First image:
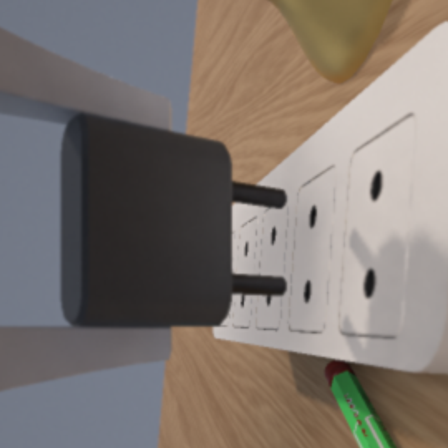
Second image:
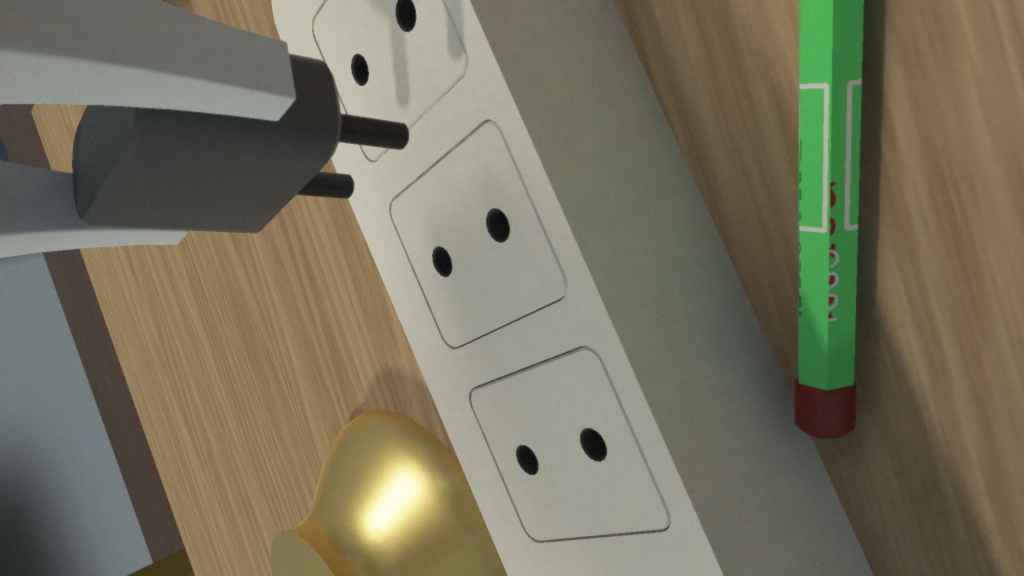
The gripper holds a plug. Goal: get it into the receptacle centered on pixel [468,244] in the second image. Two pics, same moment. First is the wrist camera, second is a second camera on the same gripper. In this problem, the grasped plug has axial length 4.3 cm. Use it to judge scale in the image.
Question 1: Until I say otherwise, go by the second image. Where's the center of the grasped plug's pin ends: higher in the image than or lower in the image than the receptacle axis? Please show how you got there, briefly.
Leading end at [375, 163], receptacle at [468, 244]
Gap along the axis ≈ 11.9 mm
Pushed straight in, it lands at [430, 151]
Its miss has a component of 99.6 px up in the image
Scale that way ≈ 5.66 px/mm
Offset = 99.6 / 5.66 = 17.6 mm
So: Higher

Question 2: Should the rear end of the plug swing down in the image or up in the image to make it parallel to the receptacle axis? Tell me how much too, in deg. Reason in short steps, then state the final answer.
Leading end at [375, 163]
30 mm back along its center line: [194, 142]
If it were straight, that would be at [204, 198]
The difference has a component of 57.4 px up in the image
At about 7.02 px/mm, that's 57.4 / 7.02 = 8.2 mm
Its rear end leans asin(8.2 / 30) = 16° that way, so its leading end points down in the image
So: 16° down

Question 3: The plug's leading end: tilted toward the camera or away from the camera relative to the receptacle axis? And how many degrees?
0°

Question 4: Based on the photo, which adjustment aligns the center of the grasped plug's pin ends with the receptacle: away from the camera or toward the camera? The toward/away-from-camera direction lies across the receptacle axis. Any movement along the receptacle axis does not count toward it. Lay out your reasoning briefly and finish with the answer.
The second image: leading end at [375, 163], receptacle at [468, 244]
The first image: leading end at [283, 243], receptacle at [310, 254]
Let g be the gap along the axis, d the offset away from the second image's camera, and s the offset downward in the second image
s ≈ -17.6 mm
In the second image it looks 10.8 mm out along the axis: 0.8 g + 0.6 d + 0.05 s = 10.8
In the first image it looks -1.7 mm across the axis (down is positive): -0.99 d - 0.11 s = -1.7
Solving: g = 11.8 mm, d = 3.7 mm
So: Toward

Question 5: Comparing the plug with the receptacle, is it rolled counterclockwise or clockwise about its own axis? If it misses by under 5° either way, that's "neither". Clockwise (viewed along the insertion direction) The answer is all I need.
neither

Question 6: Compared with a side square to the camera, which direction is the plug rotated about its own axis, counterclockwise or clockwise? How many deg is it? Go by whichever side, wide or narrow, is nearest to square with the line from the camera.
29° counterclockwise
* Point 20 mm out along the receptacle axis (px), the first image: [230, 244]
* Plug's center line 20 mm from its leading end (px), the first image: [195, 233]
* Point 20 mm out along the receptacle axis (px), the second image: [374, 273]
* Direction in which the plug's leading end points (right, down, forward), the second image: [0.77, 0.00, 0.64]
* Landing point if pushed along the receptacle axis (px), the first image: [334, 249]

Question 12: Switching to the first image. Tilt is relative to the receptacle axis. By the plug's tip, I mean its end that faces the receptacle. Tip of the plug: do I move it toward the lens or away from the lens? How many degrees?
Toward the lens, 16°
